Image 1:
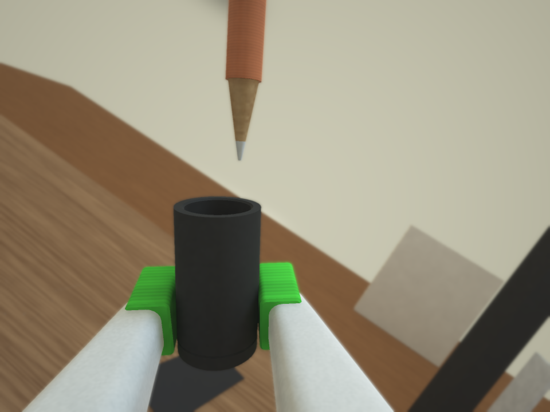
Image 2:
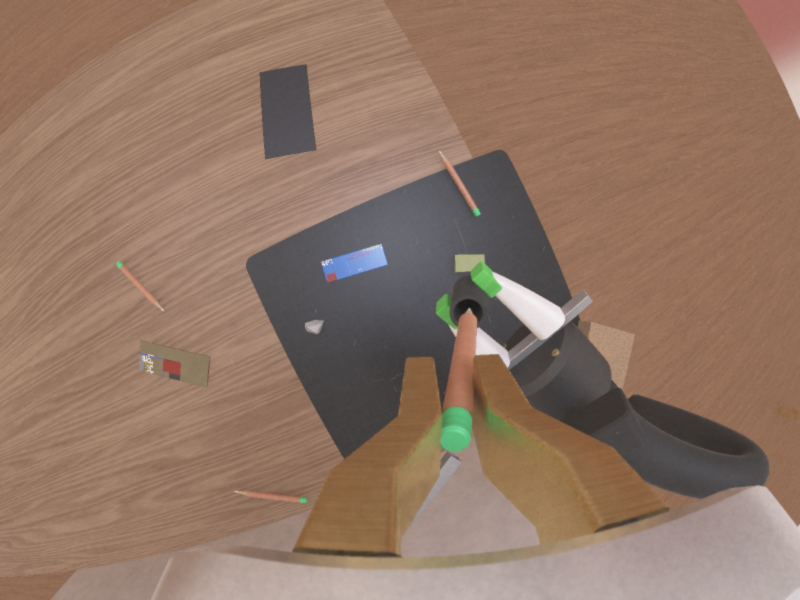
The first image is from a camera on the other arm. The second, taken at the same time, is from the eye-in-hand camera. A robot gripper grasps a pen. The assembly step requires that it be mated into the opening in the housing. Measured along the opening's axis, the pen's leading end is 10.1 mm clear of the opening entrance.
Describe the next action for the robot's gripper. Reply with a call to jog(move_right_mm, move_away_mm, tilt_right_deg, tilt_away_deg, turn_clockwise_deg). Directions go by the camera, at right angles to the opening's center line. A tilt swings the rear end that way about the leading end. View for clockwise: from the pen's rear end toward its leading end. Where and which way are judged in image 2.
jog(-0.5, 6.2, 1, 4, 0)
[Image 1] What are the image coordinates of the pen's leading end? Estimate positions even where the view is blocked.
[239, 160]
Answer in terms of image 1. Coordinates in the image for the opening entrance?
[218, 205]
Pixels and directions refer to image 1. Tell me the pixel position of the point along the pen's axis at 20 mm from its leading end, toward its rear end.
[243, 72]
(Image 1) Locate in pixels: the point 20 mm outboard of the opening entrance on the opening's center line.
[218, 117]
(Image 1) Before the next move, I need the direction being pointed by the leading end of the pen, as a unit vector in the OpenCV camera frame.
[-0.07, 0.98, 0.19]
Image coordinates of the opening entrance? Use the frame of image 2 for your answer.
[468, 313]
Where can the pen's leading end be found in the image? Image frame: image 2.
[469, 309]
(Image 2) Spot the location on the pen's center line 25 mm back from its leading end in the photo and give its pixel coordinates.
[467, 327]
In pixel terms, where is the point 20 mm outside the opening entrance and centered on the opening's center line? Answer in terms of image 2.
[467, 328]
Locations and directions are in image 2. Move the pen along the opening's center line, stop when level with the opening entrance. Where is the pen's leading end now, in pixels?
[469, 302]
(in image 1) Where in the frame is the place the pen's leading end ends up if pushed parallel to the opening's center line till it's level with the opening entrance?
[238, 202]
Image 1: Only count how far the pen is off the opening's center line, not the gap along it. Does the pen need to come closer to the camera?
Yes.
